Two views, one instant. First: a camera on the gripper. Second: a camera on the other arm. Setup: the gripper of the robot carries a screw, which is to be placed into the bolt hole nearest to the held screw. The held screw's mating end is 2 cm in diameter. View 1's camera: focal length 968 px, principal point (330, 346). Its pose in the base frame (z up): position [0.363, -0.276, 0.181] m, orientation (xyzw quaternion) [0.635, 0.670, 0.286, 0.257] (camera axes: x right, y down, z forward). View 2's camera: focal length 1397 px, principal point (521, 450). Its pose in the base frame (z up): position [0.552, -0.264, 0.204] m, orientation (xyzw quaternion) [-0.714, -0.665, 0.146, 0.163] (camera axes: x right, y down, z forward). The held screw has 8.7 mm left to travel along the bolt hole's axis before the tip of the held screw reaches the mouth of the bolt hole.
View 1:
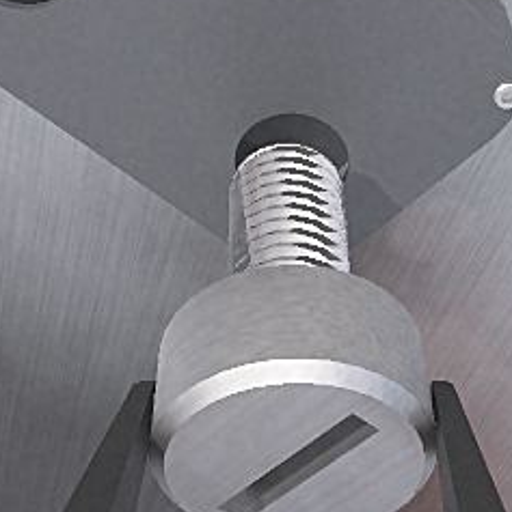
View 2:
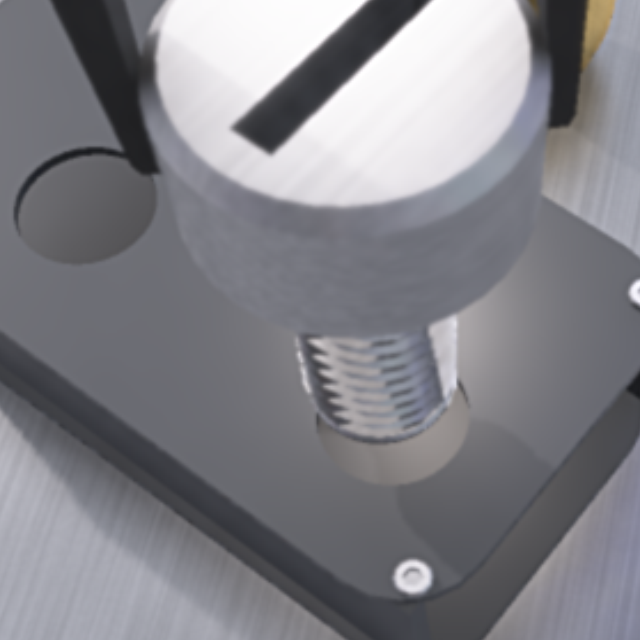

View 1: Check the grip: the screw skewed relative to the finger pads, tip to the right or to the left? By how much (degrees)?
3 deg left
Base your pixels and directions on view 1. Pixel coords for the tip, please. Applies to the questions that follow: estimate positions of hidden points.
(286, 187)
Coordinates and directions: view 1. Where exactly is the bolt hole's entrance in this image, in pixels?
(292, 163)
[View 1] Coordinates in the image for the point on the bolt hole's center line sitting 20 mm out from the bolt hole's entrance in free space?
(291, 231)
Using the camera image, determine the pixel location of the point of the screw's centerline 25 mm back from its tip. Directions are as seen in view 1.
(289, 280)
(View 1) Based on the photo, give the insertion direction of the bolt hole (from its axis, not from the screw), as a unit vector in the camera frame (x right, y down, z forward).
[-0.02, -0.71, 0.70]
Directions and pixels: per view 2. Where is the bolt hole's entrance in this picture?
(393, 415)
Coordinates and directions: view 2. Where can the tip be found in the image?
(381, 380)
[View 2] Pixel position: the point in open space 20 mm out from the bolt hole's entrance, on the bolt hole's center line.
(381, 342)
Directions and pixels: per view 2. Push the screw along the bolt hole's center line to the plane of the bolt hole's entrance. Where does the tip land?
(386, 410)
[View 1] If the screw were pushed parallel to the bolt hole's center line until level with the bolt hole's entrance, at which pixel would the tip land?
(287, 159)
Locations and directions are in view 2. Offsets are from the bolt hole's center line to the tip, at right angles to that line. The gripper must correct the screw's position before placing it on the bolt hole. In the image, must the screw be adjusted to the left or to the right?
To the right
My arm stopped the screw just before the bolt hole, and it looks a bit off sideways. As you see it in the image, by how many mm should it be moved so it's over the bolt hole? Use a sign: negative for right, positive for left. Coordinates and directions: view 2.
-0.8 mm
